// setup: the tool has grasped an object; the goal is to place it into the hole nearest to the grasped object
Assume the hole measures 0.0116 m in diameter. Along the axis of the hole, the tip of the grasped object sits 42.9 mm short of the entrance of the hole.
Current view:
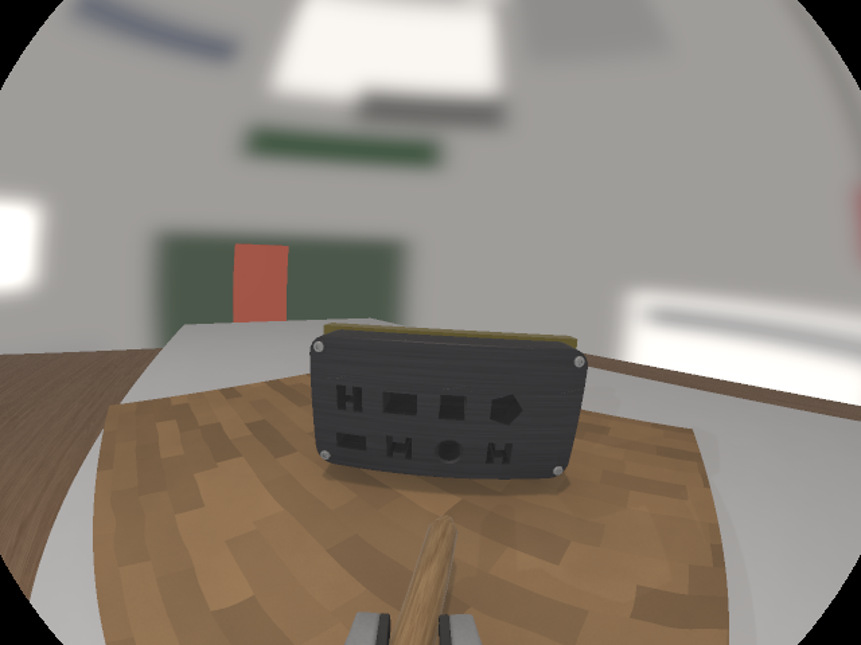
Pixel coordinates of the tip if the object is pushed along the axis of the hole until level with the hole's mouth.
(448, 460)
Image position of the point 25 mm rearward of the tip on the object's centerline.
(432, 570)
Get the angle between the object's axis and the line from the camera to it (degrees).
44°
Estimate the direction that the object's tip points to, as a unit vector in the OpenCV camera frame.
[0.19, -0.10, 0.98]
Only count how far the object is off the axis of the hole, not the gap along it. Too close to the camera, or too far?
Too far.
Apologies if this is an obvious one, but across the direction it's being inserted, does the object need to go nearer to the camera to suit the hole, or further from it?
nearer
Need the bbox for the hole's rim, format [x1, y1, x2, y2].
[437, 441, 461, 461]
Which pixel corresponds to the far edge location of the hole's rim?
(448, 461)
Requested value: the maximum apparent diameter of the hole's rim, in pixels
24 px
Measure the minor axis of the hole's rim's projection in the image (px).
20 px
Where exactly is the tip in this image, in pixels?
(445, 519)
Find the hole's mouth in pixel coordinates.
(449, 451)
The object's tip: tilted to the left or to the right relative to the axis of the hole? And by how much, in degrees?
Right, 7°
